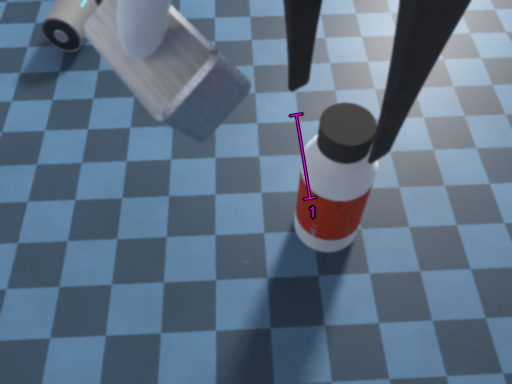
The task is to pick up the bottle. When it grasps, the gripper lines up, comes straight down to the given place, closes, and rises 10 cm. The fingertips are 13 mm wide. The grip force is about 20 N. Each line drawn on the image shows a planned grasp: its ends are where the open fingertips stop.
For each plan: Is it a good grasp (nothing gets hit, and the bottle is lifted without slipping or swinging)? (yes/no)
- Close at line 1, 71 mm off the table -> no
